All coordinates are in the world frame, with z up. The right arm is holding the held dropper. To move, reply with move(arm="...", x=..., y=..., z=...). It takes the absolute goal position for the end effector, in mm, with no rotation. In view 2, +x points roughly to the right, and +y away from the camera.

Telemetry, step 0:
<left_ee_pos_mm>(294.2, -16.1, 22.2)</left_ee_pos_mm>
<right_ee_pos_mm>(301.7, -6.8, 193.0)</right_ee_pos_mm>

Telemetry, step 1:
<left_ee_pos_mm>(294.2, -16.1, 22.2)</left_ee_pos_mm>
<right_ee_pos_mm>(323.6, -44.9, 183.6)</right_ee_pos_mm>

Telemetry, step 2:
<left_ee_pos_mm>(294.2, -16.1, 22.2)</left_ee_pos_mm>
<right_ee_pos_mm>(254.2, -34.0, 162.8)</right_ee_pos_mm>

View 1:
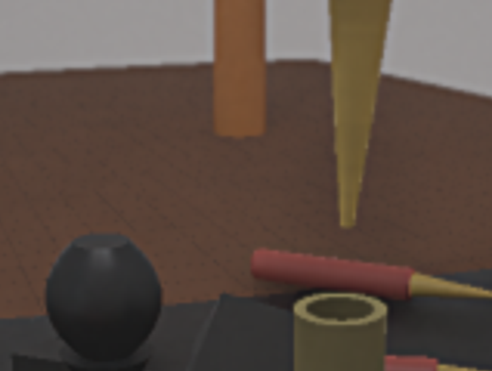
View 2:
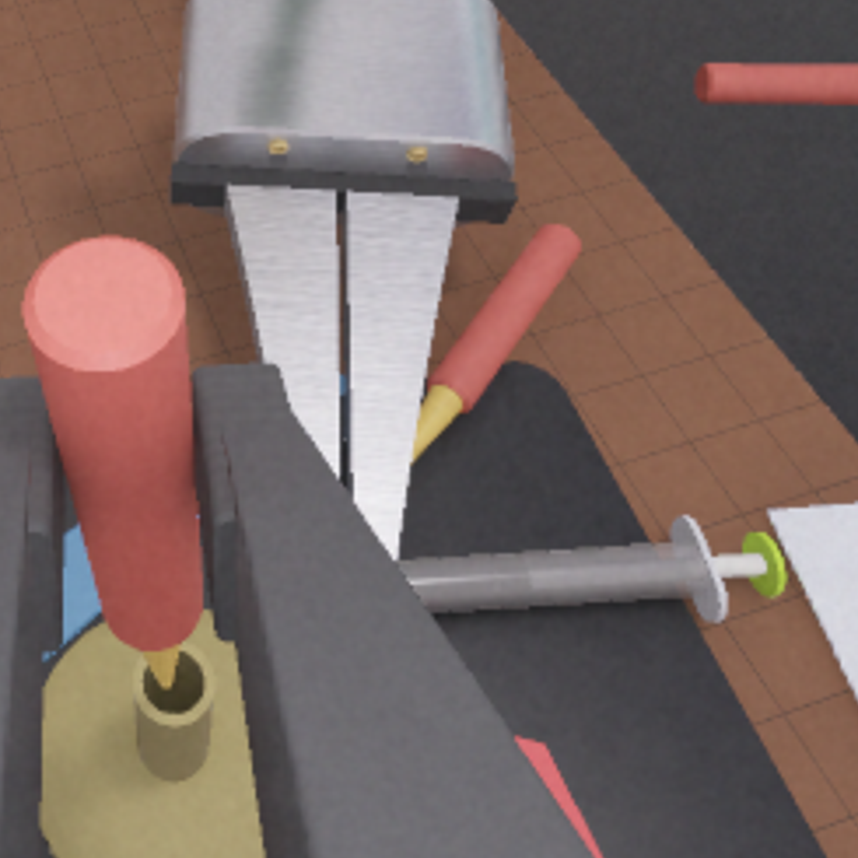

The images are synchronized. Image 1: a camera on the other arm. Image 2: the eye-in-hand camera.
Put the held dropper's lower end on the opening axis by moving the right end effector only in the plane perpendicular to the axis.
move(arm="right", x=255.3, y=-30.7, z=162.8)
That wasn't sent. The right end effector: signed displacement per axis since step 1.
(-69.4, 10.9, -20.8)
